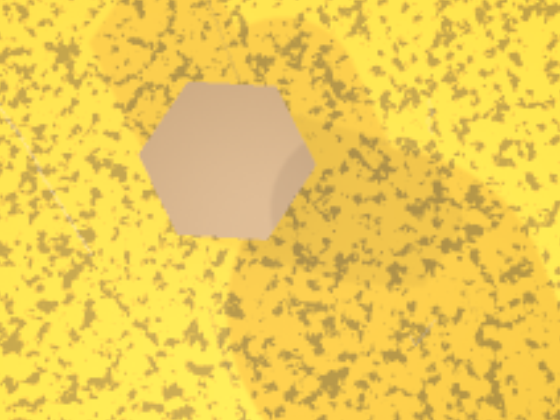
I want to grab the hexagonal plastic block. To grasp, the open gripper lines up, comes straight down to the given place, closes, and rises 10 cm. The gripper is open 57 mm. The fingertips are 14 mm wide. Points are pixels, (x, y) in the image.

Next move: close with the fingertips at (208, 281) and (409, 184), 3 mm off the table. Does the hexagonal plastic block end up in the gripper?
No.
